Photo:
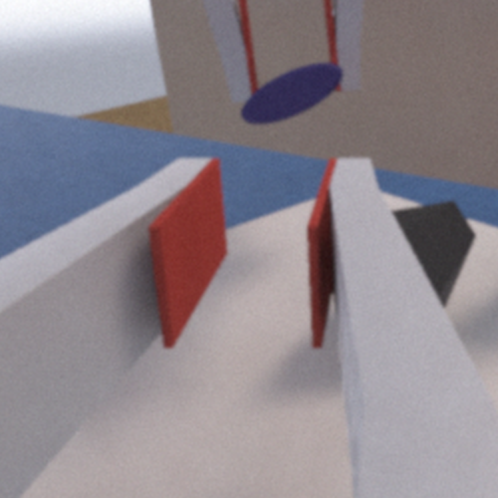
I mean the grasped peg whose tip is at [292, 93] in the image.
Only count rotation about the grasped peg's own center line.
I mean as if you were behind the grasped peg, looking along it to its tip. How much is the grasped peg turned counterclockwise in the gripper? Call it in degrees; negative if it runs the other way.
-20

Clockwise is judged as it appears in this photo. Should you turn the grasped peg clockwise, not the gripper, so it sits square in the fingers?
yes
